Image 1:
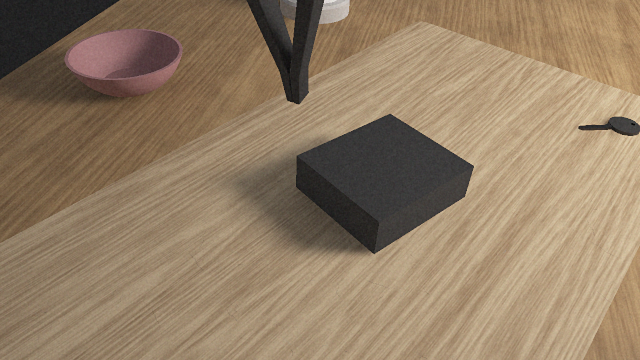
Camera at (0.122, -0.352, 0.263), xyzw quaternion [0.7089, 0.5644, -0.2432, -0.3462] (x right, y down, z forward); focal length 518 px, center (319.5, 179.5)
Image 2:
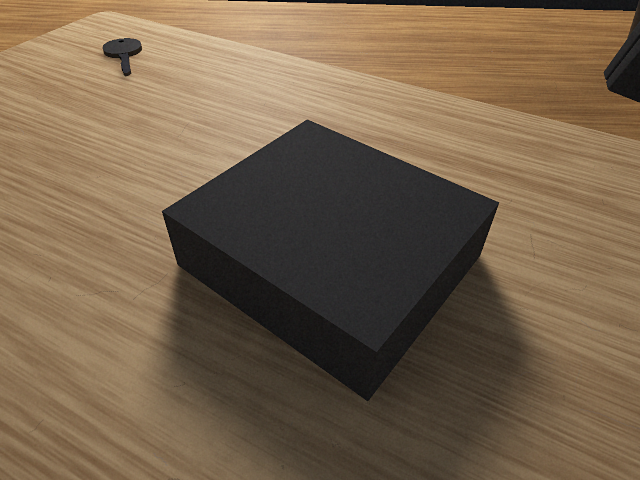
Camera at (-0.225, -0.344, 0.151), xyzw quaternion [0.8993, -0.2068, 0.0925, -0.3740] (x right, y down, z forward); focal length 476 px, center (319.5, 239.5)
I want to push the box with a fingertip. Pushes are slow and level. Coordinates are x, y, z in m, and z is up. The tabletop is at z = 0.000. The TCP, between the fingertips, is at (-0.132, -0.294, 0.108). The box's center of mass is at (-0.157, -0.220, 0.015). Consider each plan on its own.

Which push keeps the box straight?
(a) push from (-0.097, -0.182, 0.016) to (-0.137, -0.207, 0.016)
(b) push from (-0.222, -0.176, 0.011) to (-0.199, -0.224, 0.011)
(a)
